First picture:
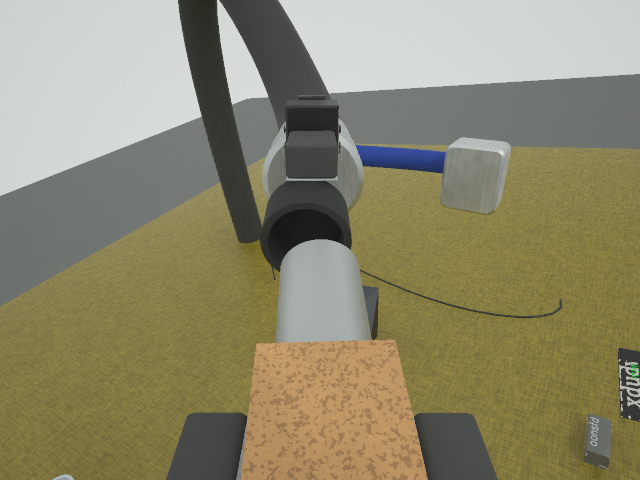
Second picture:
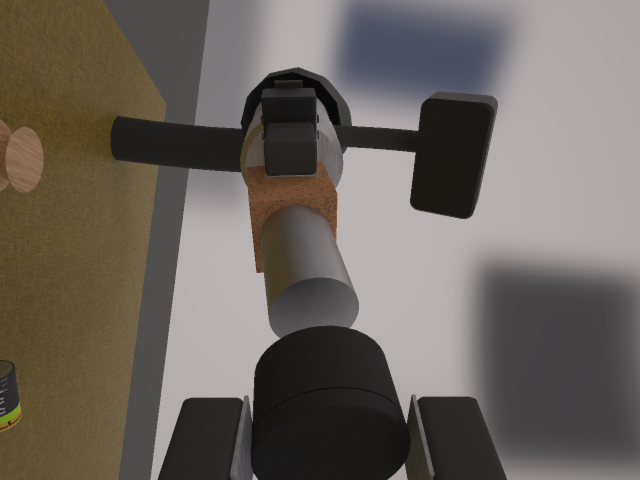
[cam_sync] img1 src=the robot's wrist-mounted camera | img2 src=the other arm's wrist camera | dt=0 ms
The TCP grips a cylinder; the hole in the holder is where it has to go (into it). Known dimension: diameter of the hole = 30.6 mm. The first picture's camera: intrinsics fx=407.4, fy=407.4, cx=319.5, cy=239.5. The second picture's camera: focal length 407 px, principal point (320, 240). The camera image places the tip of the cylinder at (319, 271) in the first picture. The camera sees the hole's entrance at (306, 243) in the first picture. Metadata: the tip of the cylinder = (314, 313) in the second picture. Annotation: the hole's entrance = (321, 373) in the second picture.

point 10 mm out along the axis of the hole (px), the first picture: (305, 257)
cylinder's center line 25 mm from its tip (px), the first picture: (322, 323)
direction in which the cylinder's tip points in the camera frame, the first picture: [-0.03, -0.59, 0.81]
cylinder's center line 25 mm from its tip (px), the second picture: (302, 265)
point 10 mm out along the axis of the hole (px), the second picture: (317, 346)
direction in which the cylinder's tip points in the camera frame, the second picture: [0.18, 0.54, -0.82]
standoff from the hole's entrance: 19 mm
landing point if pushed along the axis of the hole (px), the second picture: (320, 360)
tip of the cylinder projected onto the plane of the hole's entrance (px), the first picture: (319, 243)
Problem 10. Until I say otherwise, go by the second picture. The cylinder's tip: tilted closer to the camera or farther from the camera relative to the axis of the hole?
farther
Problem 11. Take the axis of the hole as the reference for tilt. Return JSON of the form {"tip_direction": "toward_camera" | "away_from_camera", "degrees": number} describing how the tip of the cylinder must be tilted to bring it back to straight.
{"tip_direction": "toward_camera", "degrees": 2}
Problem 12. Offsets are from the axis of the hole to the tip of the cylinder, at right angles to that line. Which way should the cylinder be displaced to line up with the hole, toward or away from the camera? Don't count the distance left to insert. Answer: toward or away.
away
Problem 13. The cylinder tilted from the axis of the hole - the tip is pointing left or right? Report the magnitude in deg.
4 deg right
